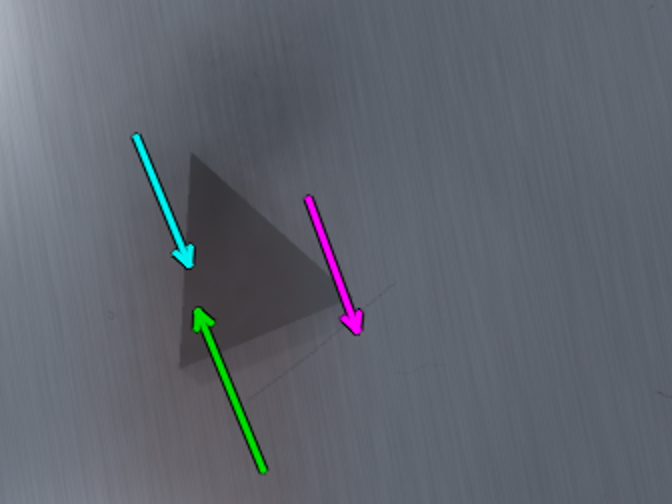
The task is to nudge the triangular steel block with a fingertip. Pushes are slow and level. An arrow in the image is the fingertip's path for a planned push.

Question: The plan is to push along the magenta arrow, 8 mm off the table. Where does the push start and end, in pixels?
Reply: From [308, 198] to [357, 330]

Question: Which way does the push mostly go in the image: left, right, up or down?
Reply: down

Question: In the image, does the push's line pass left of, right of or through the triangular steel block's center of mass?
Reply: Right of it

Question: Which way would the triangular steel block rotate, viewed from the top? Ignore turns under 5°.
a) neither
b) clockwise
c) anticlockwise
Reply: b
